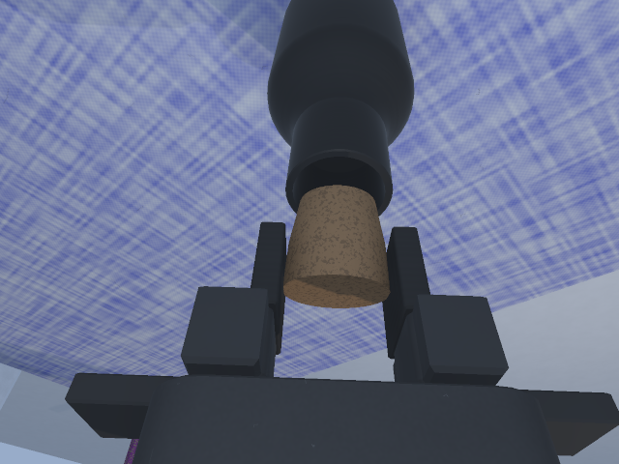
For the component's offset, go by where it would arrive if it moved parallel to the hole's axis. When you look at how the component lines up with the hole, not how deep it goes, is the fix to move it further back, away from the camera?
No

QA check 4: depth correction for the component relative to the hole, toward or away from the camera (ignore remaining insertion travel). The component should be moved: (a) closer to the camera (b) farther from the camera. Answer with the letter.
a

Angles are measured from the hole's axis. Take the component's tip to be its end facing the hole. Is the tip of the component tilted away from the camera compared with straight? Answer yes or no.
no
